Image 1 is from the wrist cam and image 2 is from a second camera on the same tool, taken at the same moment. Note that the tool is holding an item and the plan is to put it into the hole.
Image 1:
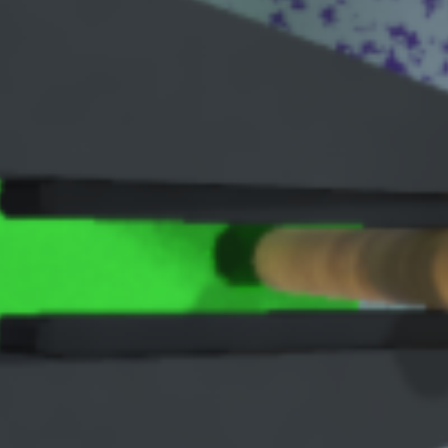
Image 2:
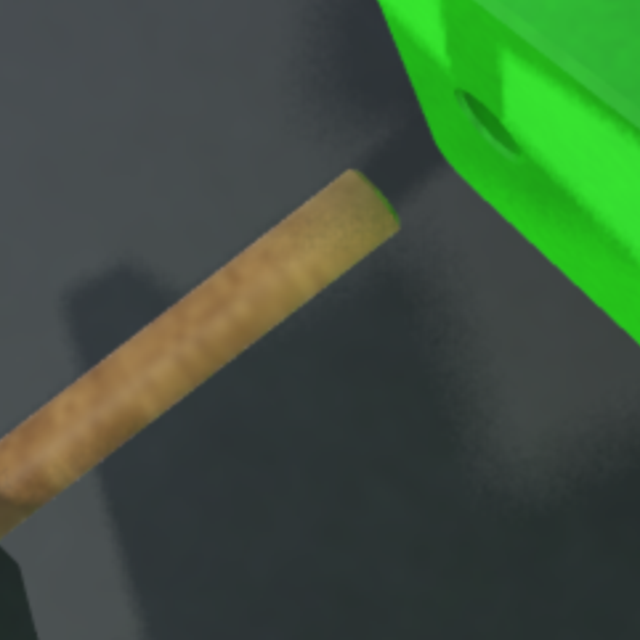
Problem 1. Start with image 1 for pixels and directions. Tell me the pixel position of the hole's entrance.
[250, 252]
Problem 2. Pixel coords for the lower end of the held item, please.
[286, 259]
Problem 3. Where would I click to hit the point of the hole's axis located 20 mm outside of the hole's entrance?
[326, 256]
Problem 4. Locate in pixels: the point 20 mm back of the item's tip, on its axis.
[369, 264]
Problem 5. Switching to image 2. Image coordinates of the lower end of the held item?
[377, 196]
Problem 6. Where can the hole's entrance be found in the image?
[488, 126]
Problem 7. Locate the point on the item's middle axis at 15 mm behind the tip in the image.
[174, 354]
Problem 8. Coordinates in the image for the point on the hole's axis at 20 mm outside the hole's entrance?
[215, 337]
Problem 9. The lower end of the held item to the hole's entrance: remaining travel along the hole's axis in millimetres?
7.5 mm
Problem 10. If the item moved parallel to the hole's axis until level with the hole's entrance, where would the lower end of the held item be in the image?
[479, 117]
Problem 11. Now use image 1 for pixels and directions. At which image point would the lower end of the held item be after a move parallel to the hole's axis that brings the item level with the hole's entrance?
[259, 258]
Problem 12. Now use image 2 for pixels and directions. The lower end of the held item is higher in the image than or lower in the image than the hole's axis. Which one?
higher
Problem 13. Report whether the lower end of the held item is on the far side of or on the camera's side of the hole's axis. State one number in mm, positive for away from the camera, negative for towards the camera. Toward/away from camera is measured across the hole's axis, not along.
0.2
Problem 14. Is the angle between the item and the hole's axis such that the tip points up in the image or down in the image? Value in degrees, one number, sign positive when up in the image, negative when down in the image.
0
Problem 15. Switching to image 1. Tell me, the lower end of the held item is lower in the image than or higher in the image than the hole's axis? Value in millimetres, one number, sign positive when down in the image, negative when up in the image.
0.4
